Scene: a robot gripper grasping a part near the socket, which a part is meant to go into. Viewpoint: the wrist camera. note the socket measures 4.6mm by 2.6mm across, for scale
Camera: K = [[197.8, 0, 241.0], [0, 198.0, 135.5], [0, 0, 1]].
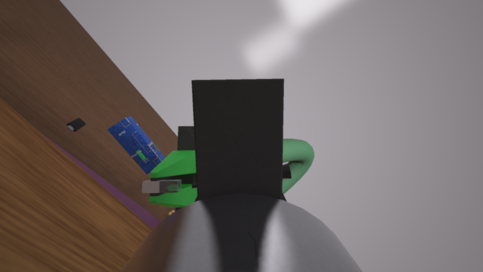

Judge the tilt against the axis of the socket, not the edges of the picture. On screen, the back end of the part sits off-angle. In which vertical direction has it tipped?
Up
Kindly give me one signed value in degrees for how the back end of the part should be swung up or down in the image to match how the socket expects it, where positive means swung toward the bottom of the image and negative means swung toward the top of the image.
+7.7°
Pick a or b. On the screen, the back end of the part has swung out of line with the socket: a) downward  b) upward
b
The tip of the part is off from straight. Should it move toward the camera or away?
toward
